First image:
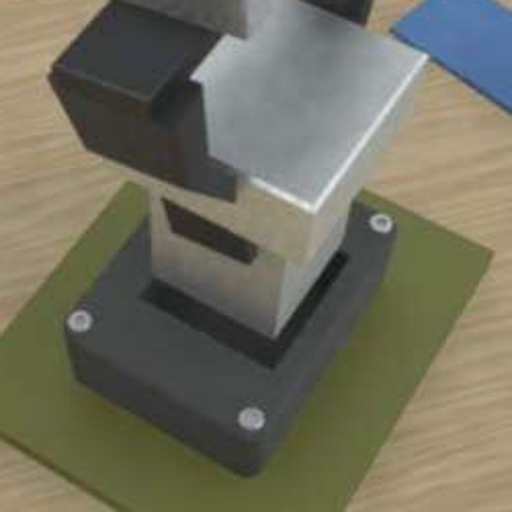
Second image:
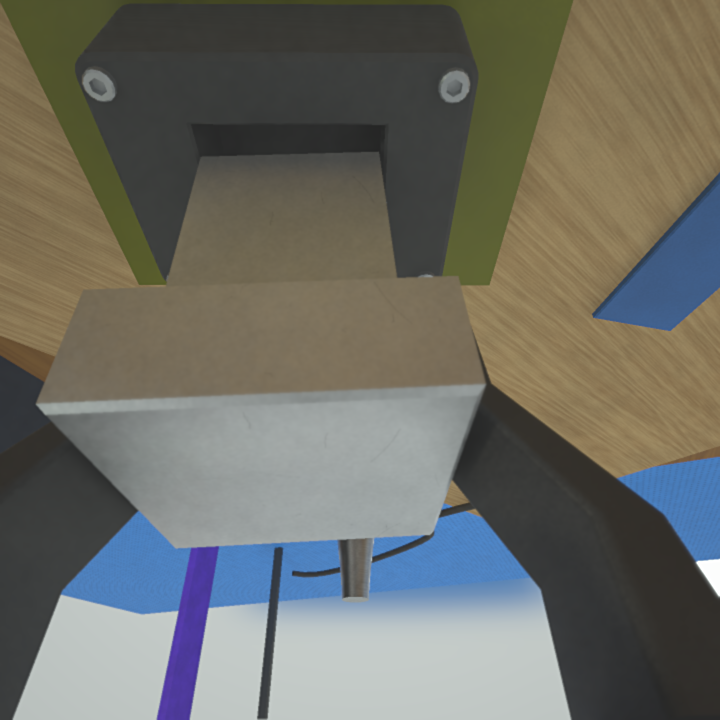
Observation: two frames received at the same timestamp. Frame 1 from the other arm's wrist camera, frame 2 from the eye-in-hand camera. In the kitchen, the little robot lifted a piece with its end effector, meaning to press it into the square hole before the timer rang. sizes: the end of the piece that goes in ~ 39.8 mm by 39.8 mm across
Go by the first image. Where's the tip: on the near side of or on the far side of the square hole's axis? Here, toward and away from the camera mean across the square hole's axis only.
Far side
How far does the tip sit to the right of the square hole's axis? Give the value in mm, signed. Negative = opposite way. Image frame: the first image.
0.3
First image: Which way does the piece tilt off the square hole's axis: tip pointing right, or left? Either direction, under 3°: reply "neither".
neither
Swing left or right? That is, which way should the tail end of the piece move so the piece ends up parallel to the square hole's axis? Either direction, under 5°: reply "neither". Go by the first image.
neither
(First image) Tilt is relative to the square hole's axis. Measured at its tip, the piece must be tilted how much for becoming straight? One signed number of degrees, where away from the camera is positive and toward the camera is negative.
+3°
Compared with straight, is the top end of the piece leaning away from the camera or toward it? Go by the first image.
Away
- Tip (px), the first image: (248, 258)
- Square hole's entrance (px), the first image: (245, 275)
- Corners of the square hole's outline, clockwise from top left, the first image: (220, 190), (349, 255), (273, 370), (139, 296)
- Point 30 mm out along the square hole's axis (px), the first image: (250, 216)
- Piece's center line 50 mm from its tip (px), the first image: (260, 139)
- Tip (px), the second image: (299, 227)
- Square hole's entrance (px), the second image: (297, 209)
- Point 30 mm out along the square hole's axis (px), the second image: (287, 288)
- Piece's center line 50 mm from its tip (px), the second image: (293, 388)
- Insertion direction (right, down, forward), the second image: [0.00, -0.80, 0.60]
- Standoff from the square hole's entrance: 7.9 mm
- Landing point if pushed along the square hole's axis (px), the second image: (301, 208)
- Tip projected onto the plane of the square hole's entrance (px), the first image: (247, 273)
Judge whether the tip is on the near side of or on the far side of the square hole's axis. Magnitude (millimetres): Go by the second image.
Near side, 0.4 mm
